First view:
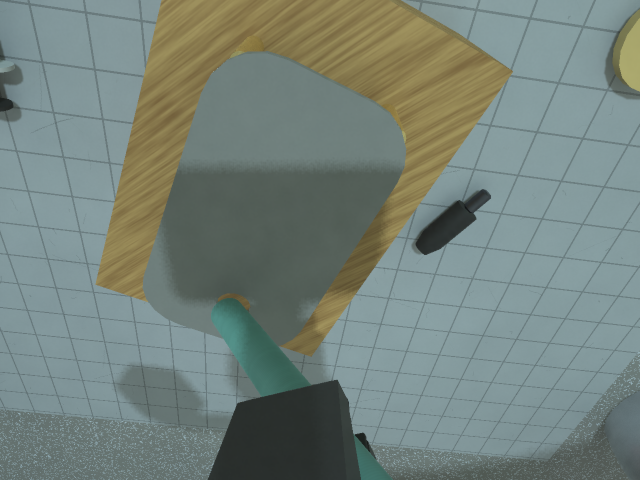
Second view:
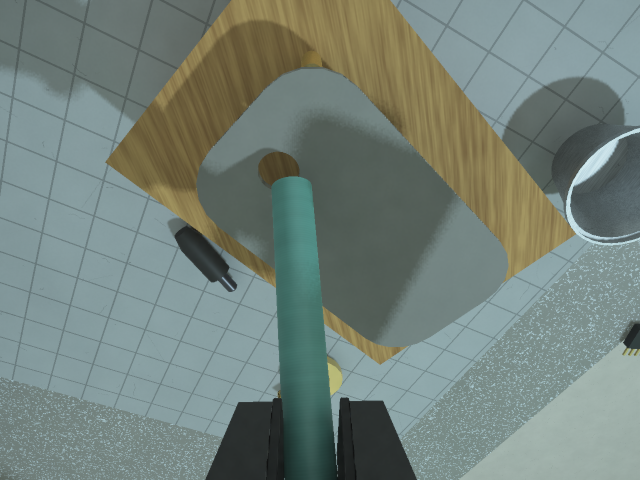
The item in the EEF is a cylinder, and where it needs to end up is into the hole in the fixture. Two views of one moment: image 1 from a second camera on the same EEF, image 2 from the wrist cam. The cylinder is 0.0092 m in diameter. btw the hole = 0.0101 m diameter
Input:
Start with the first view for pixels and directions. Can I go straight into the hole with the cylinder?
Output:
No. Swing the cylinder's tail end 24.1° to the left and 25.5° away from the viewer, pivoting on its tip. Shift the cylinder 1.1 mm to the right and 3.3 mm away from the viewer. Then guide it straight in.
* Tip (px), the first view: [227, 313]
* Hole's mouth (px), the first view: [233, 306]
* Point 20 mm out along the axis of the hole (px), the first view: [218, 360]
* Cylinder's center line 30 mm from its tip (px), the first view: [269, 369]
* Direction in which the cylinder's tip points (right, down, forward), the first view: [-0.49, -0.27, 0.83]
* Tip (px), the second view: [291, 187]
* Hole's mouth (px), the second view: [278, 171]
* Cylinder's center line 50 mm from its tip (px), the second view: [307, 426]
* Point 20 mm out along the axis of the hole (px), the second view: [272, 210]
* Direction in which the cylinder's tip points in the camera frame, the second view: [-0.08, -0.91, 0.40]
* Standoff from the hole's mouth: 6.6 mm
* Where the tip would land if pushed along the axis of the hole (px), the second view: [292, 175]
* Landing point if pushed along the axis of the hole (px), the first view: [231, 297]
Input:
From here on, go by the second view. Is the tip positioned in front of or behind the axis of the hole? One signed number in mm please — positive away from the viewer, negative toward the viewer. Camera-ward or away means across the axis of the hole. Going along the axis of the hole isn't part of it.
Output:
0.6
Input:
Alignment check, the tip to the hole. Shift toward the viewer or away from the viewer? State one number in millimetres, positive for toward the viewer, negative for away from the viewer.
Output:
0.6
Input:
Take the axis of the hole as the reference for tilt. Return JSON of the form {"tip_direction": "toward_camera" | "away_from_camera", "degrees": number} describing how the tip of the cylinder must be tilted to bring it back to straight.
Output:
{"tip_direction": "away_from_camera", "degrees": 33.5}
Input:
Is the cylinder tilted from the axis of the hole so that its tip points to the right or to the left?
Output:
Left
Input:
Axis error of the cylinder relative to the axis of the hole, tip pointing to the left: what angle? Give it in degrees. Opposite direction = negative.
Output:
8.7
